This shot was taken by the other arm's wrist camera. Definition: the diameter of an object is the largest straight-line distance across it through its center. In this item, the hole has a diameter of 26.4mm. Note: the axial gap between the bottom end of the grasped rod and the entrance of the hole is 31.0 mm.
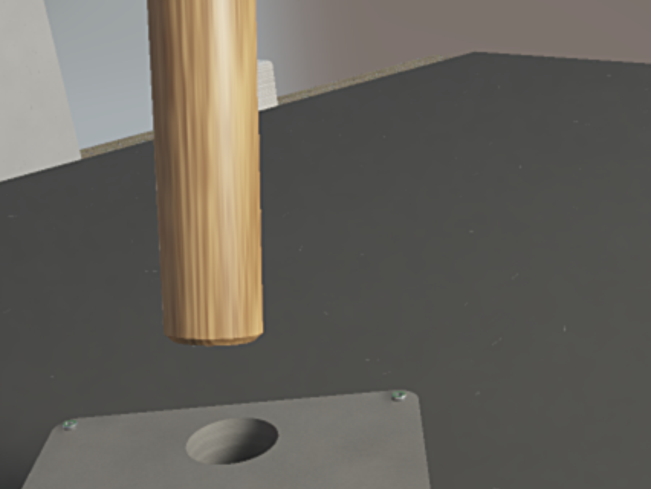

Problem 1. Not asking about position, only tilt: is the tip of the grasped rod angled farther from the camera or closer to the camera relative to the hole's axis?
closer
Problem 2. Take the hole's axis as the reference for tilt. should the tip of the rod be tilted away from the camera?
yes
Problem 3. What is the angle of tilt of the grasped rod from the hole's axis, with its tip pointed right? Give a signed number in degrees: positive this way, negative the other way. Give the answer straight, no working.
-8.5
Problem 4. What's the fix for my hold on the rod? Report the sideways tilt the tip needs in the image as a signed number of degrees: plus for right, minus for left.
8.5°
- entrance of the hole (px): (232, 440)
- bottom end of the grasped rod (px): (213, 339)
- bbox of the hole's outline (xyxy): [185, 417, 278, 464]
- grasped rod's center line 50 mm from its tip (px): (206, 138)
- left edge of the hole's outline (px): (186, 448)
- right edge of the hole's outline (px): (278, 432)
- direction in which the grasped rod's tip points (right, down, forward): [0.00, 0.95, 0.30]
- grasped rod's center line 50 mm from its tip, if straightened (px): (177, 145)
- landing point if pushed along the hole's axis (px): (232, 440)
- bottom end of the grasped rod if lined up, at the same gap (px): (213, 339)
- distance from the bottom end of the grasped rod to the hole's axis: 0 mm
